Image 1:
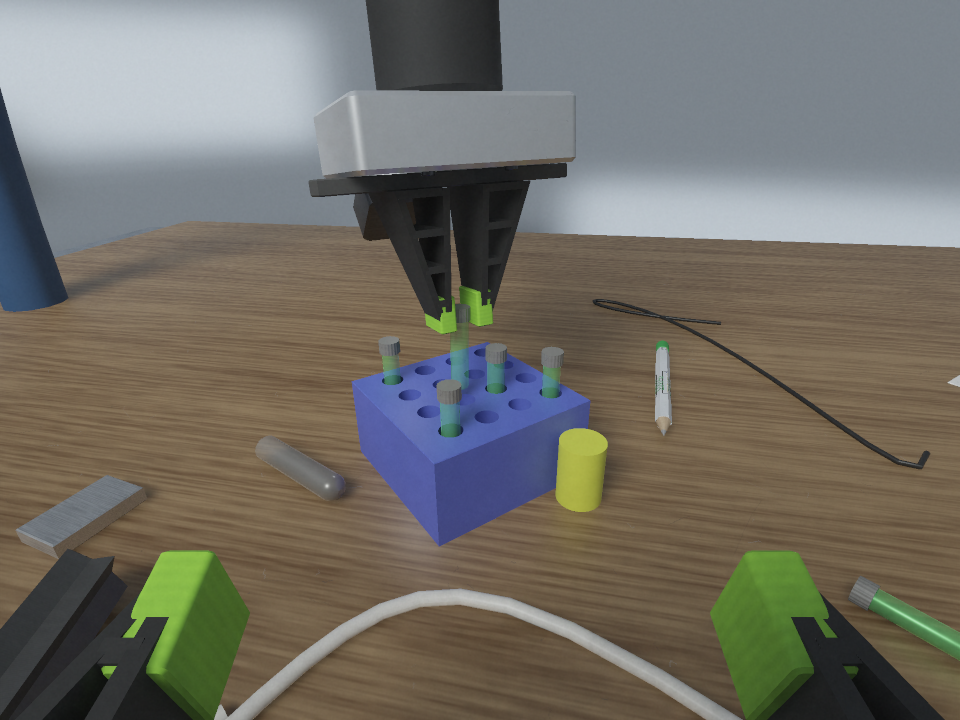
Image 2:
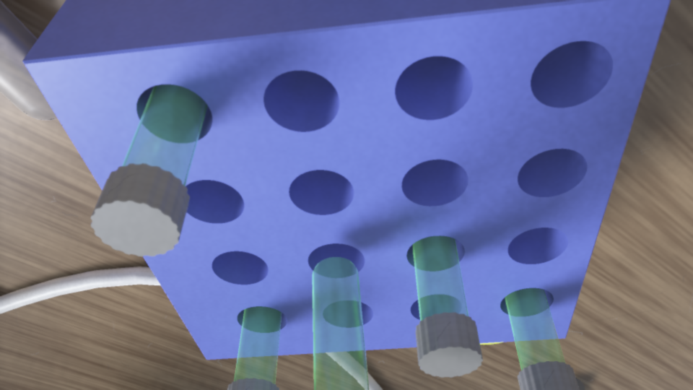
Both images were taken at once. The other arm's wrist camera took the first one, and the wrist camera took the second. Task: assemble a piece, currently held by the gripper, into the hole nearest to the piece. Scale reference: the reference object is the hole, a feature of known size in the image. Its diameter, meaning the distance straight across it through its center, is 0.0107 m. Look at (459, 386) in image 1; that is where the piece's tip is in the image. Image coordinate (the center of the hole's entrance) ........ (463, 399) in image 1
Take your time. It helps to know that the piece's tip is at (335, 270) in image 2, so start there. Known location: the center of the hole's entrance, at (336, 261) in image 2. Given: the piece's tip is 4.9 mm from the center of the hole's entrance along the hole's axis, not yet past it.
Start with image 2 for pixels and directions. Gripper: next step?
Swing the piece's rear end 3.2° left and 4.3° to the far side, pivoting on its tip. Shift the piece 3.8 mm to the far side. Then guide it straight in.
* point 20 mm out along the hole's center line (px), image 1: (462, 360)
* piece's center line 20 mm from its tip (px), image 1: (459, 346)
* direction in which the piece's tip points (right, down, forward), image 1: [-0.01, 0.94, 0.35]
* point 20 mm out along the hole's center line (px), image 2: (334, 360)
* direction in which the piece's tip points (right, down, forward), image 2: [-0.06, -0.67, 0.74]
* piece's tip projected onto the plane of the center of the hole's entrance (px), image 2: (335, 248)
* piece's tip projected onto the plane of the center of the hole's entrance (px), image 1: (460, 396)
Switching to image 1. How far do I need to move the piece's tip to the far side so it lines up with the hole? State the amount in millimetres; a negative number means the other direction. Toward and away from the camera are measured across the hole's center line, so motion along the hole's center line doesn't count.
-3.4
